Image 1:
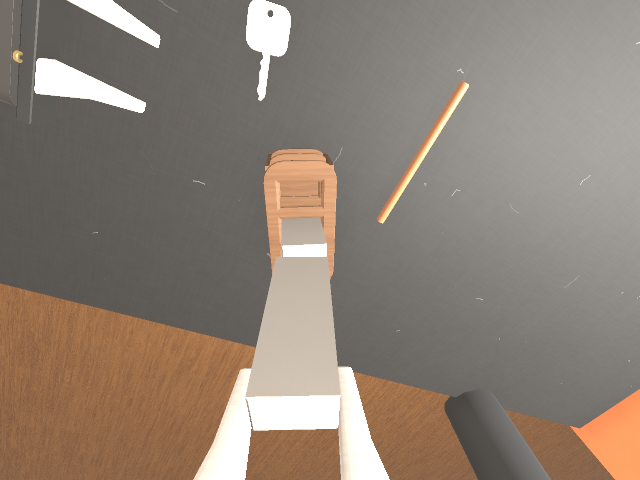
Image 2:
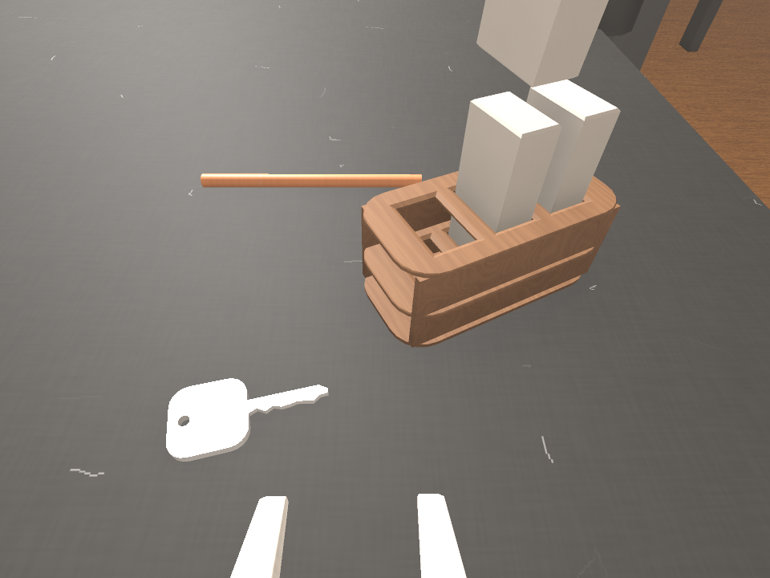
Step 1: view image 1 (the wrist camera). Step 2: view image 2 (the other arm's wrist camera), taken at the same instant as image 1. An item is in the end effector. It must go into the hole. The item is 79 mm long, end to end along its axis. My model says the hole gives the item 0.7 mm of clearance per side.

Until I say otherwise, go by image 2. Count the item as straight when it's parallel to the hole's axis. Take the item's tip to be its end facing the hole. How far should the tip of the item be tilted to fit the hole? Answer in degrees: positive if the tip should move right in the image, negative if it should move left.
+3°
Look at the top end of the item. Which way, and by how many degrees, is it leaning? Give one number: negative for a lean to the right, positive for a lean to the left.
-3°
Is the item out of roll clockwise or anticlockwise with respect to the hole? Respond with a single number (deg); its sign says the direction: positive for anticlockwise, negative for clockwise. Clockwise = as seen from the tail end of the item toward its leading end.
0
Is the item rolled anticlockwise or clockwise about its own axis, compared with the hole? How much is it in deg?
0 degrees
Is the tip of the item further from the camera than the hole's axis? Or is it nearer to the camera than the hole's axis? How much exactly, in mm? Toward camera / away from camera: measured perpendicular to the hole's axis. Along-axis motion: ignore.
14.0 mm further
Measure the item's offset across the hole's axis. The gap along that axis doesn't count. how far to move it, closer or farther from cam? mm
closer, 14.0 mm
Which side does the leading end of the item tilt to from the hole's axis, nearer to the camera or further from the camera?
further
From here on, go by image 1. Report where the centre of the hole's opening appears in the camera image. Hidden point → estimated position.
(300,195)
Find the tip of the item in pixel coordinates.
(302,269)
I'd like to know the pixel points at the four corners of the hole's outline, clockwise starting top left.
(278,182), (321,181), (321,206), (280,208)
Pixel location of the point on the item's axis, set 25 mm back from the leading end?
(300,298)
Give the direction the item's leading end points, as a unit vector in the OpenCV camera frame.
[-0.02, -0.48, 0.88]
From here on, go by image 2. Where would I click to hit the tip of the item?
(524,61)
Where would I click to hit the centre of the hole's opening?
(435,221)
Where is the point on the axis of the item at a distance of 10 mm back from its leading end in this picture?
(535,27)
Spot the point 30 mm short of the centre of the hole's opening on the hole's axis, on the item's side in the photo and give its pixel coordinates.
(444,151)
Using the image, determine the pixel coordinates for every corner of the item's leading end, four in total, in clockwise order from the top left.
(479,46), (518,39), (572,78), (532,87)
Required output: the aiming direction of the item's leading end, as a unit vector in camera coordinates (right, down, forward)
[-0.07, 0.61, 0.79]
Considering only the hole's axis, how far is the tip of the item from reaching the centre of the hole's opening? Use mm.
55.7 mm
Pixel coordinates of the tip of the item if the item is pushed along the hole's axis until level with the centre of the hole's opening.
(489,208)
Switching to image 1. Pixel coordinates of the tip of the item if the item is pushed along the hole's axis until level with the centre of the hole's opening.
(298,226)
